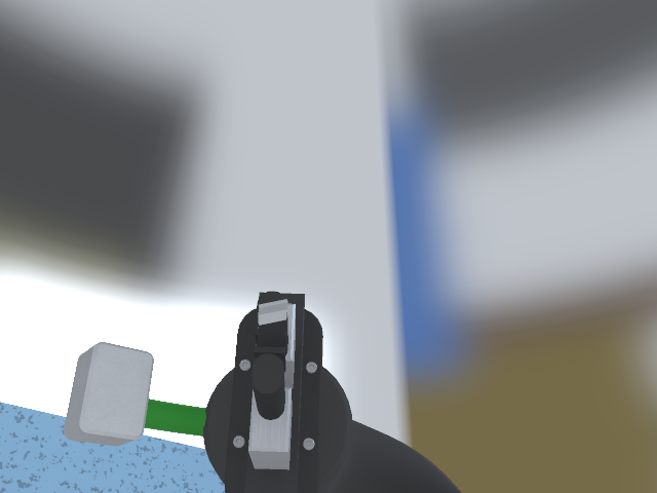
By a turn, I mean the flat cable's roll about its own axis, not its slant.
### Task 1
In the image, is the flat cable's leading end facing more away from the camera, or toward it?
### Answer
Toward
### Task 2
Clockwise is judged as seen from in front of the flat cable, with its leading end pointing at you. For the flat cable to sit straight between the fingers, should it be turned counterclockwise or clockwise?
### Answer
Clockwise
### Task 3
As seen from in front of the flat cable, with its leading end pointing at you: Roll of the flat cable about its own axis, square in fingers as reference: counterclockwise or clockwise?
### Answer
Counterclockwise
